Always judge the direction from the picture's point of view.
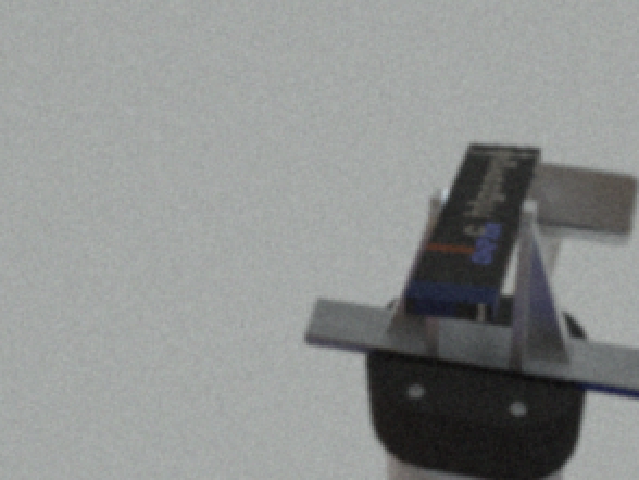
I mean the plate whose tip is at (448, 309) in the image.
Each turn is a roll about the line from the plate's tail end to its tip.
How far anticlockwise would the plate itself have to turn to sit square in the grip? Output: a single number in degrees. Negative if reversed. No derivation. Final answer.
-4.0
